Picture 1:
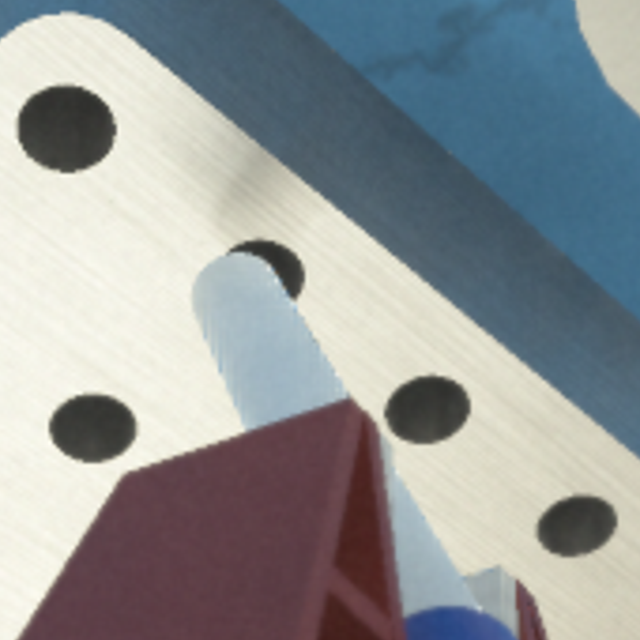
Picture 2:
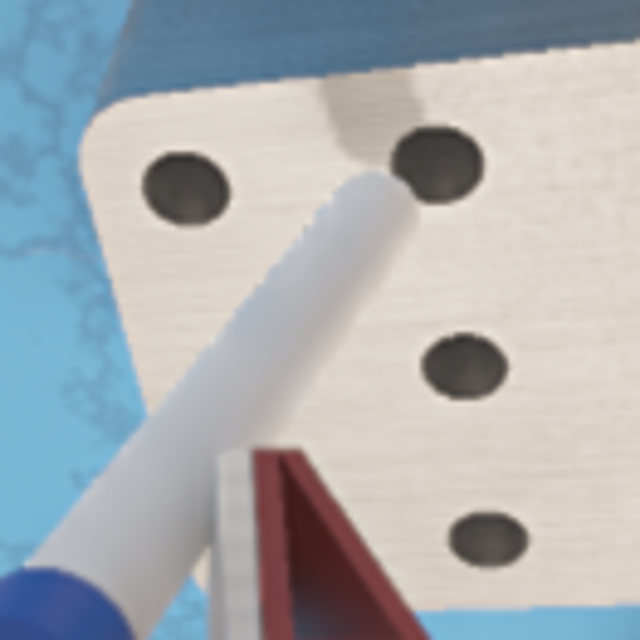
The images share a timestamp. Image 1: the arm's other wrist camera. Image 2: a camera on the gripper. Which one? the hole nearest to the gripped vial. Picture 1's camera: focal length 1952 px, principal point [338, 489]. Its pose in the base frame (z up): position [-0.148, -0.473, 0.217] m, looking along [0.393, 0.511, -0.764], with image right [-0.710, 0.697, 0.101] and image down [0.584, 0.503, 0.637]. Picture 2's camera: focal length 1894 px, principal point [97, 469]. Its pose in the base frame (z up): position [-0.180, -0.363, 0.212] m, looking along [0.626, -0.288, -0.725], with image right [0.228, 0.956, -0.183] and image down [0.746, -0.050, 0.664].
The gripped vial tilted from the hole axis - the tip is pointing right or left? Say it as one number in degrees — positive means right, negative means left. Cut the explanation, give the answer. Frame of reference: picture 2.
11

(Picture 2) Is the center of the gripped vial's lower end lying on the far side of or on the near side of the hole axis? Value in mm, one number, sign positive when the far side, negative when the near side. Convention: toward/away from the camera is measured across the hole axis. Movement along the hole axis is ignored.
0.1

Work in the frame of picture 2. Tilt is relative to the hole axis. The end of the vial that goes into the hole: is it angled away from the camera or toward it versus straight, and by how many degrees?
Away from the camera, 14°

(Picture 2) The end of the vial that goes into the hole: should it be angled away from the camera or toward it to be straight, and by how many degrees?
Toward the camera, 14°
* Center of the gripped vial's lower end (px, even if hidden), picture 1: [234, 294]
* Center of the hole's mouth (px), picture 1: [258, 279]
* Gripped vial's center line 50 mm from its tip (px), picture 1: [332, 480]
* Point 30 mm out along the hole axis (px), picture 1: [281, 454]
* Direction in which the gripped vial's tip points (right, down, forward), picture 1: [-0.20, -0.38, 0.90]
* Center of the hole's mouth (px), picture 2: [437, 165]
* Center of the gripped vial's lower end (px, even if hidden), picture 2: [376, 213]
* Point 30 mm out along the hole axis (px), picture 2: [419, 345]
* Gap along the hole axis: 9.4 mm
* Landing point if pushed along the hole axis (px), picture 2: [383, 161]
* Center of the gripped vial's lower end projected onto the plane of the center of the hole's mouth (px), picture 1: [229, 244]
